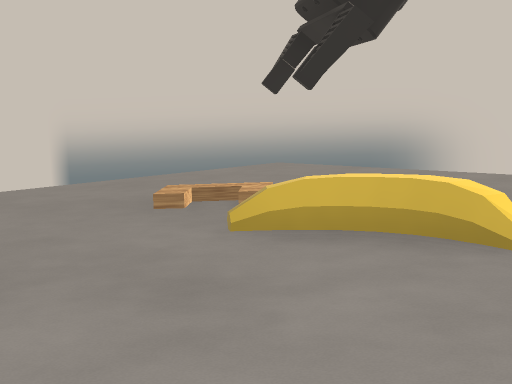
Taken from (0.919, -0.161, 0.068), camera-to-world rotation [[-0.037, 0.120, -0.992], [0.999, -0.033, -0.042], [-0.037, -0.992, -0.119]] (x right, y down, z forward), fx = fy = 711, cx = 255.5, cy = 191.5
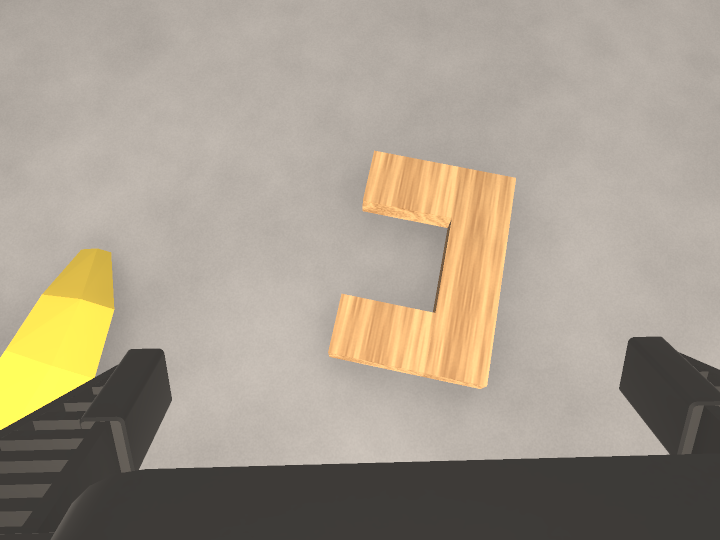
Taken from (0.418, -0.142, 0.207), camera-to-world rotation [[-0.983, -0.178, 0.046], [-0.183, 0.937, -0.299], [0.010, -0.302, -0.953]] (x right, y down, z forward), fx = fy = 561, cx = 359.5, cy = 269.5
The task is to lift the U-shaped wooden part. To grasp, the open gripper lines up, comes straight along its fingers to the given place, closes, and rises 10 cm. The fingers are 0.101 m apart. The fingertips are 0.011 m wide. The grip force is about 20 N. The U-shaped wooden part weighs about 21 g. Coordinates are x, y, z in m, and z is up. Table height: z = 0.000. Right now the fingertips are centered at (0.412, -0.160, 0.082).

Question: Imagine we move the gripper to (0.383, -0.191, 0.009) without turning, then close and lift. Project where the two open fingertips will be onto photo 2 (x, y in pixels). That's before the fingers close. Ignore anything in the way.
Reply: (335, 327) and (615, 320)

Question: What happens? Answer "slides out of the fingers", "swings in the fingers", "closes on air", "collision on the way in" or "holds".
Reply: collision on the way in

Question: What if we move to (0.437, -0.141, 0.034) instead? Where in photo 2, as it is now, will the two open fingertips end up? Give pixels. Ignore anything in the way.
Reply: (119, 443) and (461, 433)

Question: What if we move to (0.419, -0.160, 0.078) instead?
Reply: (144, 370) and (585, 359)

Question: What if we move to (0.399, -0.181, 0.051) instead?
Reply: (269, 322) and (623, 314)

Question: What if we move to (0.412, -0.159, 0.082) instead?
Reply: (167, 379) and (622, 368)

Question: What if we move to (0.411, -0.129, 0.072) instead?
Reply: (148, 516) and (600, 503)
